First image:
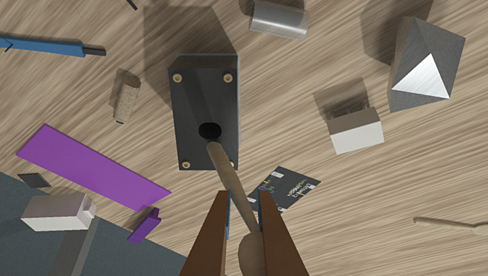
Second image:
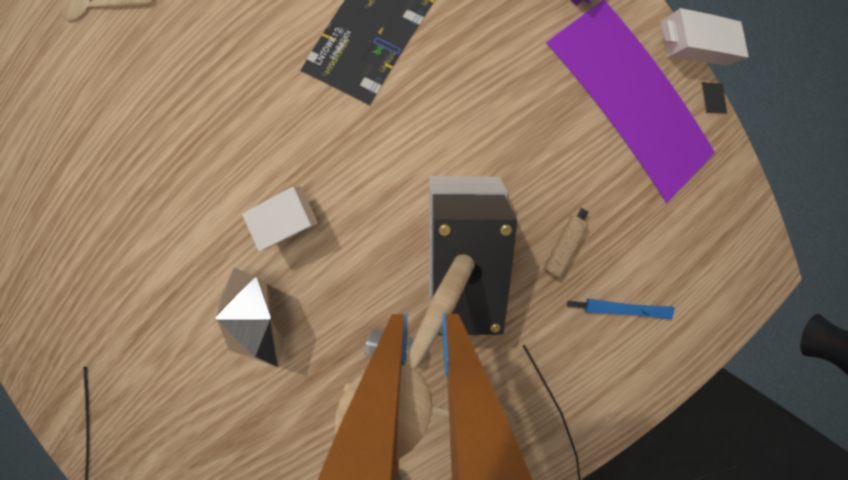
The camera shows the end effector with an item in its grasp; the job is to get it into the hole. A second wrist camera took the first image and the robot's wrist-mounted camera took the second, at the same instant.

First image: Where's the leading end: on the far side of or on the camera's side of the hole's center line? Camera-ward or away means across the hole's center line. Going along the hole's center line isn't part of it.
far side
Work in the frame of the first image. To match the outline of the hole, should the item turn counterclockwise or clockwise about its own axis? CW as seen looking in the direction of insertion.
counterclockwise
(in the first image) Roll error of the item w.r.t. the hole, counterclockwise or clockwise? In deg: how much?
15° clockwise
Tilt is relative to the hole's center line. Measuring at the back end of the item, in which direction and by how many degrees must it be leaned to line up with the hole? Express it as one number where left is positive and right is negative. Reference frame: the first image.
+18°
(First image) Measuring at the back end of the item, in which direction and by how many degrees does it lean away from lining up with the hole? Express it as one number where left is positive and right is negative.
-18°
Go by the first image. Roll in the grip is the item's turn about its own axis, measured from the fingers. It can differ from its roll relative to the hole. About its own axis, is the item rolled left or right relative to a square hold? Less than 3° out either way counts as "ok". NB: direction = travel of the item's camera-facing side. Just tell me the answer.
right
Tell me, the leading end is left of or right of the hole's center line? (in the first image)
right
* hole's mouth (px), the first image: (209, 130)
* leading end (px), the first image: (212, 144)
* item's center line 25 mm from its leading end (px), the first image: (222, 163)
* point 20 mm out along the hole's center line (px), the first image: (206, 145)
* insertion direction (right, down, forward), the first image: [0.00, -0.45, 0.89]
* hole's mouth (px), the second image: (467, 274)
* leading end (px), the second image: (466, 259)
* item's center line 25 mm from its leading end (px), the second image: (453, 283)
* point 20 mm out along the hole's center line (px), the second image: (471, 295)
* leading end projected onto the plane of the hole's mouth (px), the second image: (466, 258)
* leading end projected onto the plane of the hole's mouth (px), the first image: (212, 143)
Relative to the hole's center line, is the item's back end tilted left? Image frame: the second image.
yes
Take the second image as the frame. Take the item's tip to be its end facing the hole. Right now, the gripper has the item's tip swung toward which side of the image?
Right
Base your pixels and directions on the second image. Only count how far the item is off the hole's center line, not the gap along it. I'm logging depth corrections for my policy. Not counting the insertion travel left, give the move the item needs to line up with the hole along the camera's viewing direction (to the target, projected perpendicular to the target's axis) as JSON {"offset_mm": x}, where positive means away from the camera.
{"offset_mm": 9.6}
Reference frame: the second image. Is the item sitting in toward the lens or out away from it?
in
